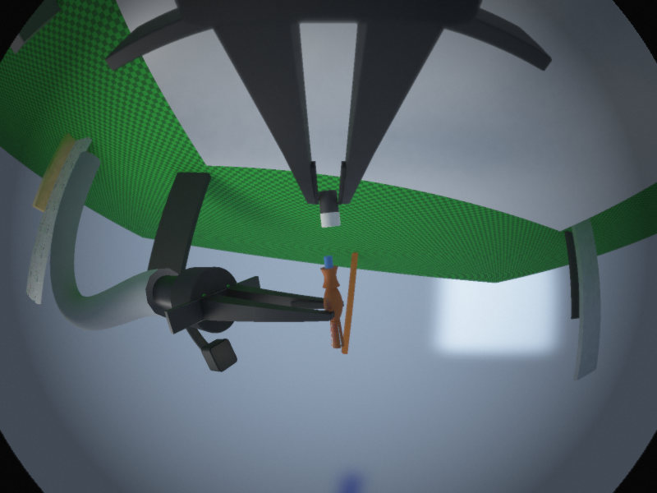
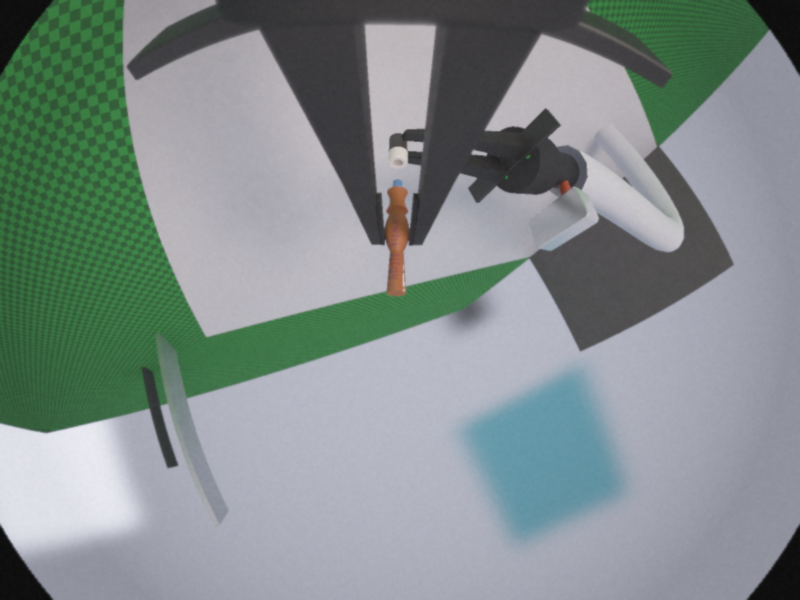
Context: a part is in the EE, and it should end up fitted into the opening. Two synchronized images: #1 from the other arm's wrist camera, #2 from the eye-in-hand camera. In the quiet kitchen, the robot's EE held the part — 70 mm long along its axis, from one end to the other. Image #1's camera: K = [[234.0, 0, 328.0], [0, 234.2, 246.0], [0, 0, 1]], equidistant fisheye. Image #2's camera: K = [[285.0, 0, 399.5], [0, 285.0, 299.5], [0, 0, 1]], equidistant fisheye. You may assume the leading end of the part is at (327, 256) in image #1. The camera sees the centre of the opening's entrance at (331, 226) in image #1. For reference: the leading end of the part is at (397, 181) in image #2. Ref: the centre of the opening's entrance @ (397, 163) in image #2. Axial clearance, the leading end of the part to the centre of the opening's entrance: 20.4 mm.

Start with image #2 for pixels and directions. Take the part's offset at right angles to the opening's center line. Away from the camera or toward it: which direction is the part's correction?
Away from the camera.
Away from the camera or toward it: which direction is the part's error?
Toward the camera.
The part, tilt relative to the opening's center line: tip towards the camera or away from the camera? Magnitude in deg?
0°
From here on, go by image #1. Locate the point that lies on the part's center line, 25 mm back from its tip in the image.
(331, 290)
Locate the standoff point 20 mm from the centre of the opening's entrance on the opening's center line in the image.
(334, 255)
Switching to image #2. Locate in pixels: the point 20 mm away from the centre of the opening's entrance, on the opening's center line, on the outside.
(397, 186)
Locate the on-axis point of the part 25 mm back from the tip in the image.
(397, 216)
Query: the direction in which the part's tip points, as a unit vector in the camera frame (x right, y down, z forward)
[0.01, -0.97, 0.25]
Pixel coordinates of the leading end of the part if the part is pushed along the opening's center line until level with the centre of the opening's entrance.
(397, 158)
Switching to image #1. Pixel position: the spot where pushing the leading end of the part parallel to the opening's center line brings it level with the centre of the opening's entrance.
(324, 227)
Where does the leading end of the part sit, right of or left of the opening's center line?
Left
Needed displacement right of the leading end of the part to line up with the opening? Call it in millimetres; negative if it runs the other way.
+4.6
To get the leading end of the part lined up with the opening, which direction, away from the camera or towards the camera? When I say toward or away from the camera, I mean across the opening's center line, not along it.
Towards
